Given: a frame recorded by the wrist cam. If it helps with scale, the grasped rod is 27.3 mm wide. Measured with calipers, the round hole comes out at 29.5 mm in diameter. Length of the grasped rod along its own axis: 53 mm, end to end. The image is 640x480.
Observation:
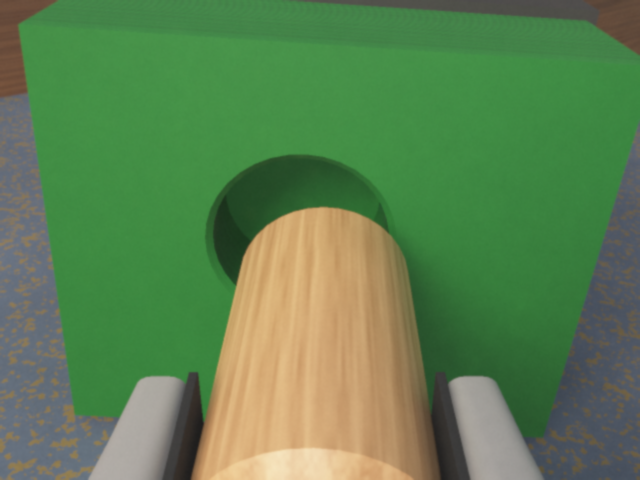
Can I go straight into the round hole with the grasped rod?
Not yet. Move the grasped rod 4.0 mm left and 4.3 mm toward the camera. Then slide it straight in.

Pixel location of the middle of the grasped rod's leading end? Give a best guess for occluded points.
(324, 276)

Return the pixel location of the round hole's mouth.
(300, 243)

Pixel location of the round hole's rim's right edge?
(389, 244)

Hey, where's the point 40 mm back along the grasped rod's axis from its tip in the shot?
(317, 461)

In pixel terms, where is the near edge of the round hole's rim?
(301, 161)

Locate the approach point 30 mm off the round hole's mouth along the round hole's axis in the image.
(295, 358)

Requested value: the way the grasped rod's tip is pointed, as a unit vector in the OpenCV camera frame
[0.03, -0.49, 0.87]

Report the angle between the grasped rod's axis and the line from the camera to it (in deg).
32°

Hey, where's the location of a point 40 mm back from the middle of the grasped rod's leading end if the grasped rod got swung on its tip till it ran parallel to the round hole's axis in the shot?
(326, 462)

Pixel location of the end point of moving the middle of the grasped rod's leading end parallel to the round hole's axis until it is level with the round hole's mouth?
(324, 265)
